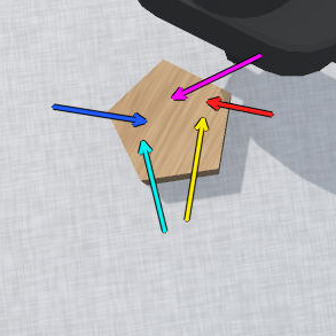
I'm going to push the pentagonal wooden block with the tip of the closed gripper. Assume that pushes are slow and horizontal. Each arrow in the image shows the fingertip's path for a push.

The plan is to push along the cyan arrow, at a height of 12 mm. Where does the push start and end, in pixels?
From (164, 230) to (143, 142)

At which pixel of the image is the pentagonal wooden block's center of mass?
(174, 126)

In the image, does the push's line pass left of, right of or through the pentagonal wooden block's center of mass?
Left of it

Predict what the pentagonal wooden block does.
It slides, and turns clockwise by about 30° (seen from above).
